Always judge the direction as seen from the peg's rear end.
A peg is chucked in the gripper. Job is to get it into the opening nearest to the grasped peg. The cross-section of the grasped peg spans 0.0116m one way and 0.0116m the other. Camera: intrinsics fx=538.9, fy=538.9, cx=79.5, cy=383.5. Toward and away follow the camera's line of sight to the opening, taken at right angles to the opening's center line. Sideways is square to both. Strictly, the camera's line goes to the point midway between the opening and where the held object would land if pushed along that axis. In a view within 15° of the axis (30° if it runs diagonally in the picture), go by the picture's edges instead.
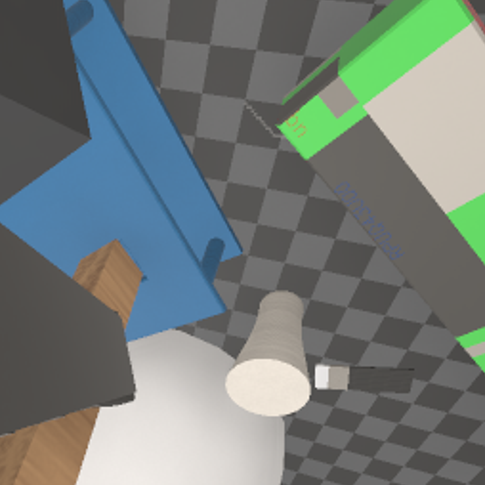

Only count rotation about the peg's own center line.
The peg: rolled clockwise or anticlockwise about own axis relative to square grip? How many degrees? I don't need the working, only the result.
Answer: 0°
